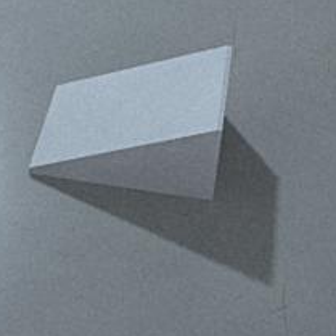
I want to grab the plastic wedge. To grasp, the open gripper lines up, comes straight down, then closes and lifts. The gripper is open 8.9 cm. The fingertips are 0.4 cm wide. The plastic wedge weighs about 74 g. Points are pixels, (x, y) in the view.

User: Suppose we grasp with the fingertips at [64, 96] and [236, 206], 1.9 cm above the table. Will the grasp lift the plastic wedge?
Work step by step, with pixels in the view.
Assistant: Way in: clear.
The fingers overlap it by 1.1 cm from their tips.
They meet a corner or a slope.
That's too steep for friction to hold.
Answer: No.
